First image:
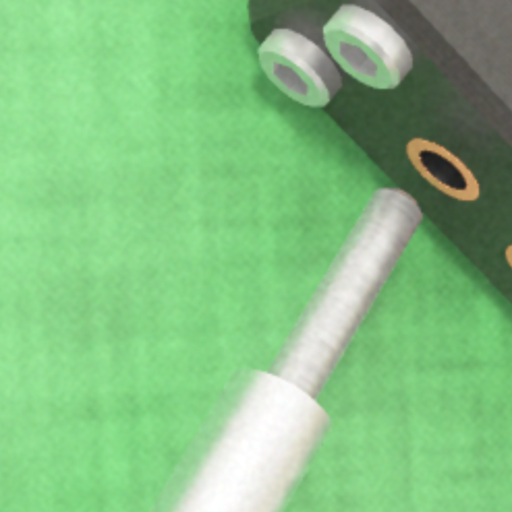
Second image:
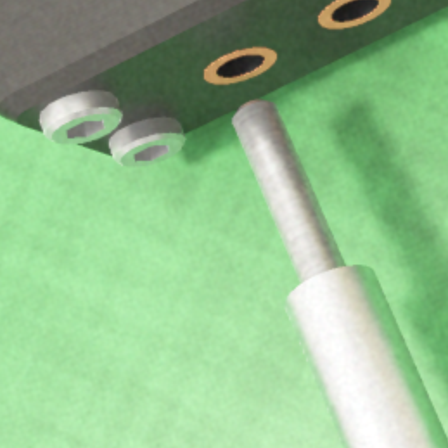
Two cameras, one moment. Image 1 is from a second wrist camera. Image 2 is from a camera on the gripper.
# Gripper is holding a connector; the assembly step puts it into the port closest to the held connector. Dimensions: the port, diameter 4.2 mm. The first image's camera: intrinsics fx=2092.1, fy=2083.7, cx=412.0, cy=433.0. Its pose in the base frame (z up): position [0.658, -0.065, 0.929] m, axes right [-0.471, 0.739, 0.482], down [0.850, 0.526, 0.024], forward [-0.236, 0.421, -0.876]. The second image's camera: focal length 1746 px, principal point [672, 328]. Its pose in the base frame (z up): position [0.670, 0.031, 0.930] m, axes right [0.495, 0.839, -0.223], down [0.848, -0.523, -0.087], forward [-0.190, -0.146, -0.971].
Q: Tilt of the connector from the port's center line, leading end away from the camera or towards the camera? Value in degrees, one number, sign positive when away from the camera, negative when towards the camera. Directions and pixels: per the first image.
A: 4
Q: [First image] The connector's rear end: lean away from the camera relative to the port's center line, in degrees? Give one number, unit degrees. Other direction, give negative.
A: -4
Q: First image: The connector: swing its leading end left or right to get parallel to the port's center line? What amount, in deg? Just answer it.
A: right, 7°
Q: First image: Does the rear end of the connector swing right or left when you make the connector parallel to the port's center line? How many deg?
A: left, 7°
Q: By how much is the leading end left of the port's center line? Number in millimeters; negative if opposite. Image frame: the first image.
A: 1
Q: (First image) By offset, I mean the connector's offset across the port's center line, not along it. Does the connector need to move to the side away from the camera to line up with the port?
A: No
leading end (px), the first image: [401, 199]
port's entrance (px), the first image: [443, 170]
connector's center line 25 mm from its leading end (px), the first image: [233, 484]
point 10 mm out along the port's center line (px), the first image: [363, 272]
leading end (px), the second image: [252, 109]
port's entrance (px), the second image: [240, 65]
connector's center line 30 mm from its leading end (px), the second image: [384, 418]
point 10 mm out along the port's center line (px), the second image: [279, 171]
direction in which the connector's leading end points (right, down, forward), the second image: [-0.42, -0.86, 0.28]
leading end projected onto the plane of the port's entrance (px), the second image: [239, 72]
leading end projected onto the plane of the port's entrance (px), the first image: [429, 164]
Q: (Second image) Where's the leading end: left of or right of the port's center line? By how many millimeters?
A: 0 mm
